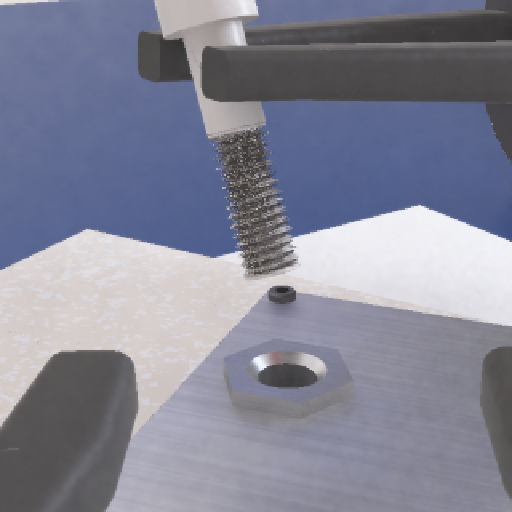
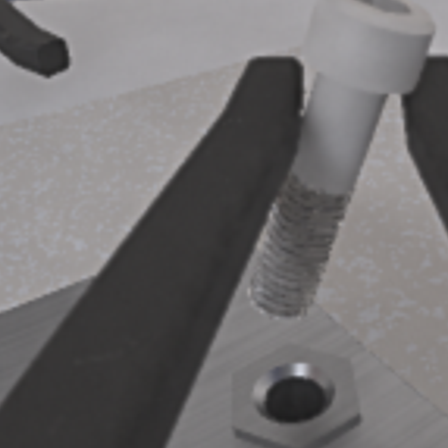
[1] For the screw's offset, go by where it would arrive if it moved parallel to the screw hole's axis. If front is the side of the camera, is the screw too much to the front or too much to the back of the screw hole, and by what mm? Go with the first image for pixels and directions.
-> Too much to the front, 2 mm.

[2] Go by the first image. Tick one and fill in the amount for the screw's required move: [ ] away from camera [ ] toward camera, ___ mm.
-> Away from camera, 2 mm

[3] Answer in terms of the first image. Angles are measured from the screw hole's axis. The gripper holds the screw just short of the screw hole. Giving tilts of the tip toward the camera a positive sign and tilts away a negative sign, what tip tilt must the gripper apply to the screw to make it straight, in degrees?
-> -16°

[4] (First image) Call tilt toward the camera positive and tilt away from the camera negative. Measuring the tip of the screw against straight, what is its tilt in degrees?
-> +16°

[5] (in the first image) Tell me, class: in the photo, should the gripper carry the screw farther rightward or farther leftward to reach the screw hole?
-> It should carry it farther rightward.

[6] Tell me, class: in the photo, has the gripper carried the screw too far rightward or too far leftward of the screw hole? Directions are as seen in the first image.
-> It has carried it too far leftward.

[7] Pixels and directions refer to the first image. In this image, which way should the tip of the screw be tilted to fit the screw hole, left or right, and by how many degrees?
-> Left, 15 degrees
